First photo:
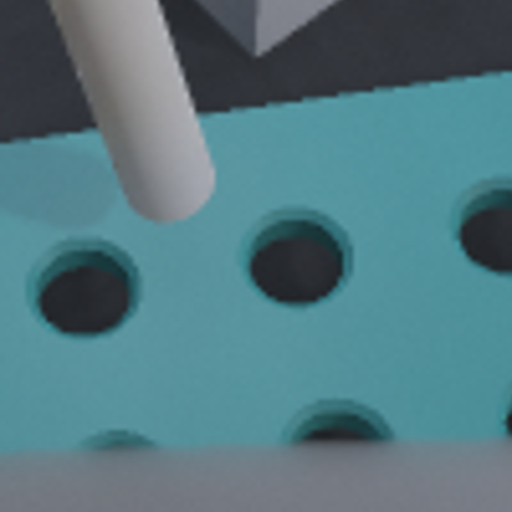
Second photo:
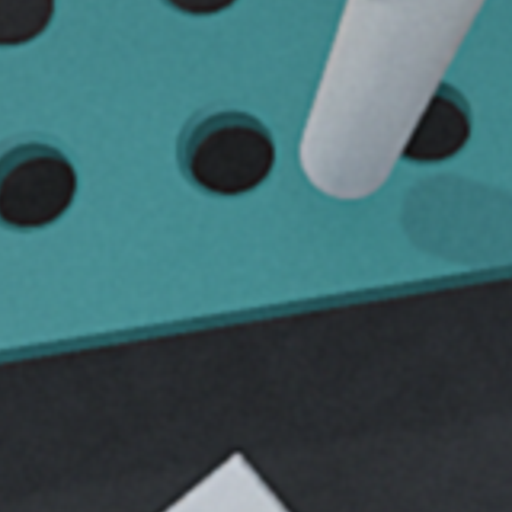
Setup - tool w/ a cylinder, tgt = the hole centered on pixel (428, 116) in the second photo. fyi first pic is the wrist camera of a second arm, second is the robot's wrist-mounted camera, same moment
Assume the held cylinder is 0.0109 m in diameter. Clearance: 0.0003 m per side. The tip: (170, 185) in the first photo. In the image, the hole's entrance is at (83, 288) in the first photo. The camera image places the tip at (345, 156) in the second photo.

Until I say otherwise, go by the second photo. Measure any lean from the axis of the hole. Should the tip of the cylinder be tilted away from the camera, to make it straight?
No
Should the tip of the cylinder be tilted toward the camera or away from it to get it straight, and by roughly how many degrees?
Toward the camera, 2°
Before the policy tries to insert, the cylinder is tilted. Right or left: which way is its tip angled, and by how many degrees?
Left, 11 degrees
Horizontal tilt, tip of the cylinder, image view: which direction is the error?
Left
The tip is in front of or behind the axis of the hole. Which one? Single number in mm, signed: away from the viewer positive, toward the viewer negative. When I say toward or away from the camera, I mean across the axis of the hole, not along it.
-9
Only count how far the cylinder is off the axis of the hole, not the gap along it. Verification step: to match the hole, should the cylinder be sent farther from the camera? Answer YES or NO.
YES
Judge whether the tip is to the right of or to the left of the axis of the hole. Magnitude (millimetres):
left, 10 mm
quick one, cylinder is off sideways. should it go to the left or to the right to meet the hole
to the right
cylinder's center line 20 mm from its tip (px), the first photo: (137, 92)
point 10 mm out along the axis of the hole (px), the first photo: (81, 248)
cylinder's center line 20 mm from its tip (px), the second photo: (375, 87)
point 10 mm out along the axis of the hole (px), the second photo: (430, 80)
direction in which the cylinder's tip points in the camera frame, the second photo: [-0.18, 0.19, 0.97]
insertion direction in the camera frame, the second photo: [0.01, 0.23, 0.97]
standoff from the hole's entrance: 9 mm
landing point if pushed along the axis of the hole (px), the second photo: (348, 184)
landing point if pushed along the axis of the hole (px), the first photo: (170, 220)
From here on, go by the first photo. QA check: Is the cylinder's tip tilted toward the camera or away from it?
The tip is tilted 3° toward the camera.
